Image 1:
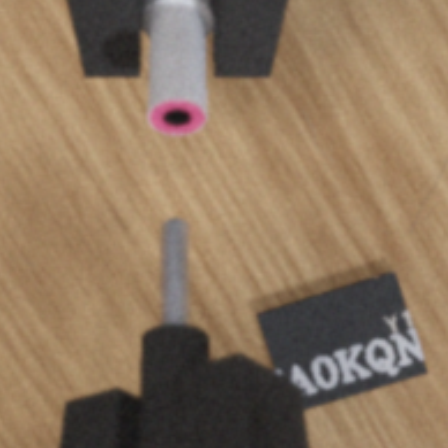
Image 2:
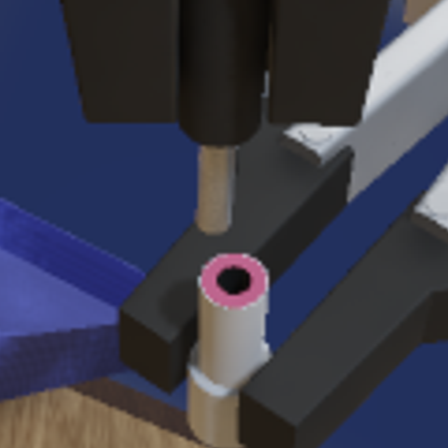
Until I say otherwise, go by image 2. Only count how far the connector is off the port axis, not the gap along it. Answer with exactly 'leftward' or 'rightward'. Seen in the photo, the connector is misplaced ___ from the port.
leftward
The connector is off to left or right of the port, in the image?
Left
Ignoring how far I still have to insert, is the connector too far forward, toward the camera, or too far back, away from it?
It's too far forward.
